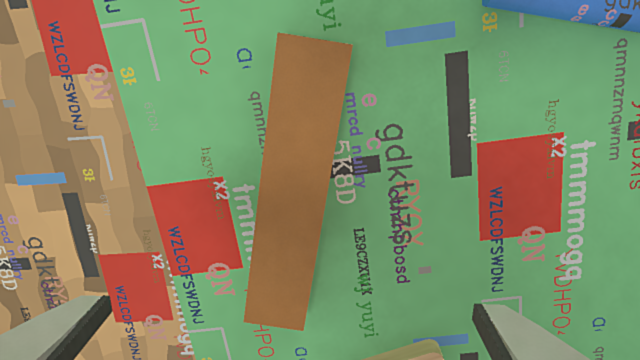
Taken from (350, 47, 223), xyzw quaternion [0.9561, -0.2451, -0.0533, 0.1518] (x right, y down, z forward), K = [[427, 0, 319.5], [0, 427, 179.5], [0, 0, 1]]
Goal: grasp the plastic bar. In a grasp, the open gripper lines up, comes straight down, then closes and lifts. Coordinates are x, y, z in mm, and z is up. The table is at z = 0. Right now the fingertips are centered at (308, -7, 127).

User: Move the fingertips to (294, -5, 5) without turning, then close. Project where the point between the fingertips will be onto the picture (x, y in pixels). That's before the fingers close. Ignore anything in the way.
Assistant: (287, 177)

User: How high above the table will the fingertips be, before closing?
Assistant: 5 mm

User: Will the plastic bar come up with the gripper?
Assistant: Yes

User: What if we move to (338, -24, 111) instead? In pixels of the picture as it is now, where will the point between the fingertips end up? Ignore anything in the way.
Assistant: (410, 278)

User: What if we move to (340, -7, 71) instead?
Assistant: (377, 183)
